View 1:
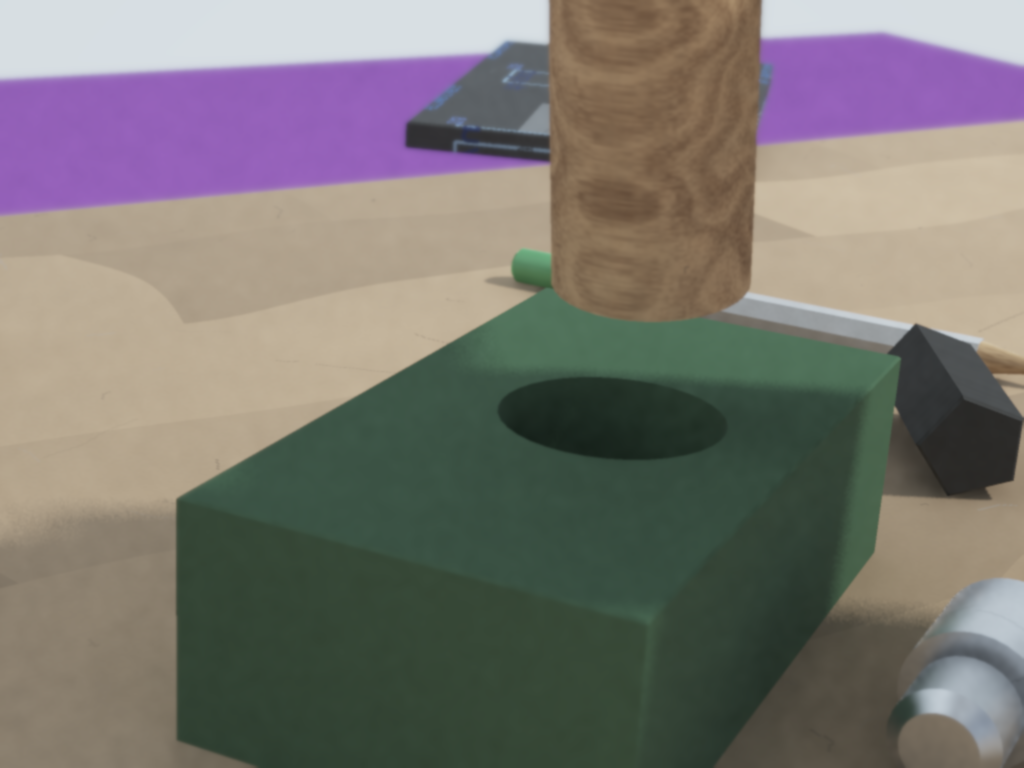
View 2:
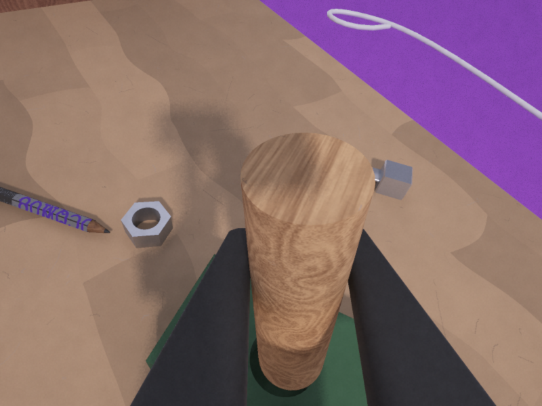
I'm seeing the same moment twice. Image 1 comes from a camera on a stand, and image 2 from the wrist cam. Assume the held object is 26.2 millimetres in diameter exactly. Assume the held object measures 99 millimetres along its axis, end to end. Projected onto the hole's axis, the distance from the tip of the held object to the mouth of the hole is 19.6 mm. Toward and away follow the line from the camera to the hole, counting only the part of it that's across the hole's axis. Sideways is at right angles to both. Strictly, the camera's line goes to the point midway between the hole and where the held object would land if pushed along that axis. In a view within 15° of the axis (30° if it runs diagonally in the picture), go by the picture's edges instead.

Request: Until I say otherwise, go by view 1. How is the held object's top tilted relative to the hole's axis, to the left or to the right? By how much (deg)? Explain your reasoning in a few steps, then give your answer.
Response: Bottom at x=650, y=279
30 mm back along its center line: x=654, y=58
If it were straight, that would be at x=670, y=51
The difference has a component of 16.1 px to the left
At about 8.02 px/mm, that's 16.1 / 8.02 = 2.0 mm
Its top leans asin(2.0 / 30) = 4° that way, so its bottom points to the right
Final answer: 4° left
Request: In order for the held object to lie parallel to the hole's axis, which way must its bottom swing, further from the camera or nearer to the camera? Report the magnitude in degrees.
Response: 8° nearer
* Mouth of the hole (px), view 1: x=612, y=416
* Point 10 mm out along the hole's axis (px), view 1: x=618, y=346
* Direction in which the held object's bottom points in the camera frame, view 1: [0.02, 0.89, 0.46]
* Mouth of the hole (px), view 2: x=283, y=358
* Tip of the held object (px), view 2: x=291, y=354
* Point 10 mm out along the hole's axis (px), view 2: x=287, y=352
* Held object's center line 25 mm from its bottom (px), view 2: x=293, y=329
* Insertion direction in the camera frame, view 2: [-0.12, 0.61, 0.78]
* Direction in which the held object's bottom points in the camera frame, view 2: [0.01, 0.67, 0.74]
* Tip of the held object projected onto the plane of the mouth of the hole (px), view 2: x=283, y=367
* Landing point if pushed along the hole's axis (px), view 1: x=638, y=418
